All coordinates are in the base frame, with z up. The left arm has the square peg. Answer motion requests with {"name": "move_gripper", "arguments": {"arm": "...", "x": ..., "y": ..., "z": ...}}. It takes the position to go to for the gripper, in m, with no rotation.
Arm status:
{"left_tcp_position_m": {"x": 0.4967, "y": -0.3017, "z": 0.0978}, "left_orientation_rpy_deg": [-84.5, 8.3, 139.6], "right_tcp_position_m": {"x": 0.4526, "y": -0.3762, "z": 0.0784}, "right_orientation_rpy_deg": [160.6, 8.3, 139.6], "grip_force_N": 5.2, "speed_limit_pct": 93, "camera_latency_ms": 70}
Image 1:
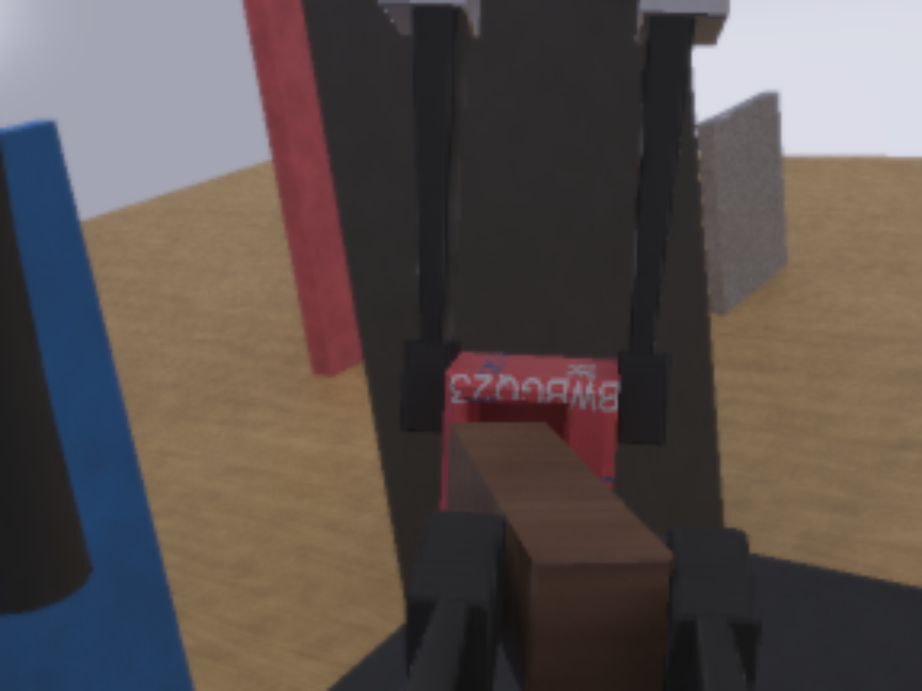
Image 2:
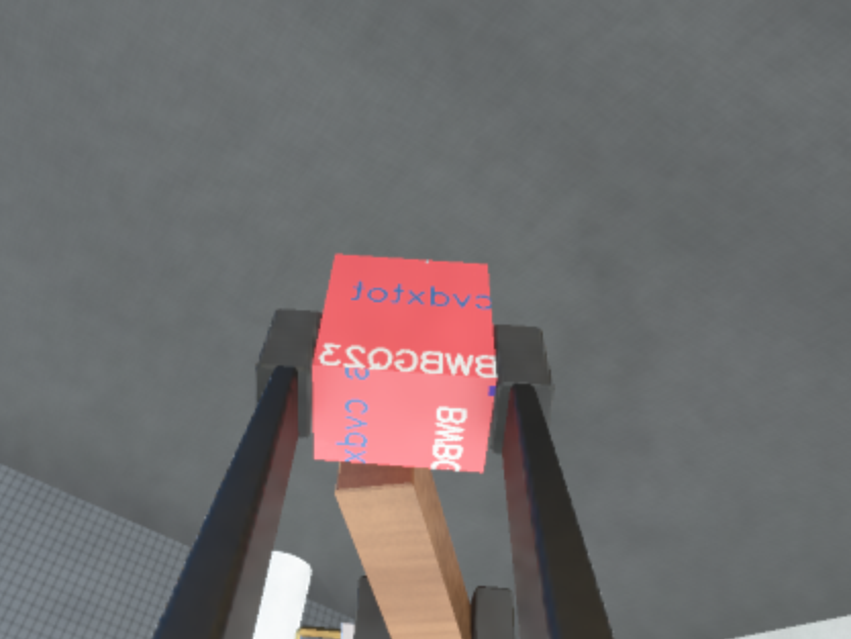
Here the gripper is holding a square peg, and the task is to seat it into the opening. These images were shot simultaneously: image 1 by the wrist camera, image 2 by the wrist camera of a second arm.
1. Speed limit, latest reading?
93%
